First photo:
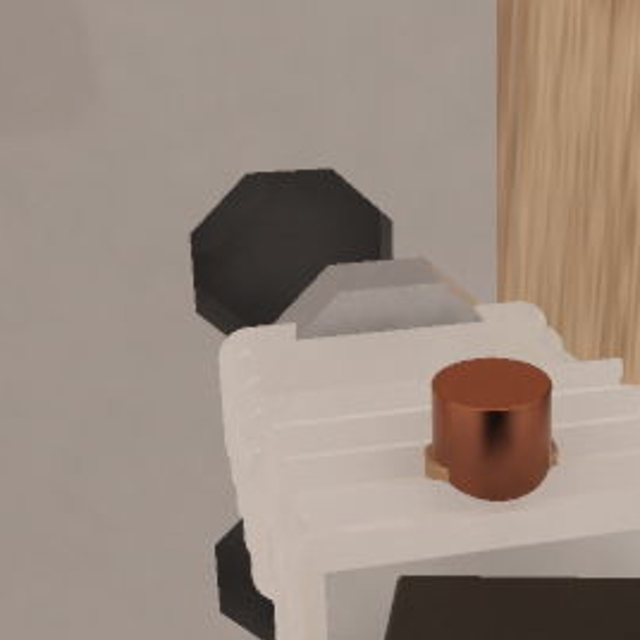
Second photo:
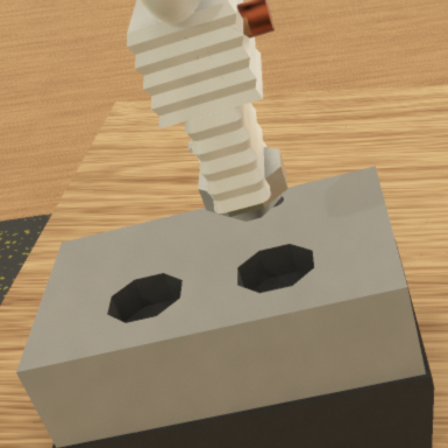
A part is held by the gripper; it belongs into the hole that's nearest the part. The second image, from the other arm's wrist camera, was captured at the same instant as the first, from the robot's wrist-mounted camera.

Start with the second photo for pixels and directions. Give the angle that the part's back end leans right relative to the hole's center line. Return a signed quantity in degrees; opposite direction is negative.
-2
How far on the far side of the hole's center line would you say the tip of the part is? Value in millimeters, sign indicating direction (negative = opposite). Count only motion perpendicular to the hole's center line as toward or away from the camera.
-5.9
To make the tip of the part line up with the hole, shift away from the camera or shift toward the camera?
away
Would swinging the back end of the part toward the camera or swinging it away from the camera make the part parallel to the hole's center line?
away
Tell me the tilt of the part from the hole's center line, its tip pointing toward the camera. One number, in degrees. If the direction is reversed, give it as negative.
-2
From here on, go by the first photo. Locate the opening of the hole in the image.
(294, 266)
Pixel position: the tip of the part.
(369, 341)
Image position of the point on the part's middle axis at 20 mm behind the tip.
(403, 419)
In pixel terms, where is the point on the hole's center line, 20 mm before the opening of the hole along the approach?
(311, 324)
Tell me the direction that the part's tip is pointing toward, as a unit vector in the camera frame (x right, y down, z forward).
[-0.28, -0.39, 0.88]
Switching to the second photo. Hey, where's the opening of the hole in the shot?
(275, 267)
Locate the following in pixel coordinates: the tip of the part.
(253, 210)
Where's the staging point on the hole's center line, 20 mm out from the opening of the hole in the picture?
(259, 215)
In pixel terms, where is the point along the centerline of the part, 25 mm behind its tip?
(228, 138)
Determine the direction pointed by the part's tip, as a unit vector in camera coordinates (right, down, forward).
[0.30, 0.78, 0.55]
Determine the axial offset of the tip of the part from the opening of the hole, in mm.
25.6 mm
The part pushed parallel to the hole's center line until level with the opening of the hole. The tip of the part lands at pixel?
(274, 278)
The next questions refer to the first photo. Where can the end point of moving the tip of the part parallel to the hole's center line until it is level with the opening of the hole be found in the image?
(341, 266)
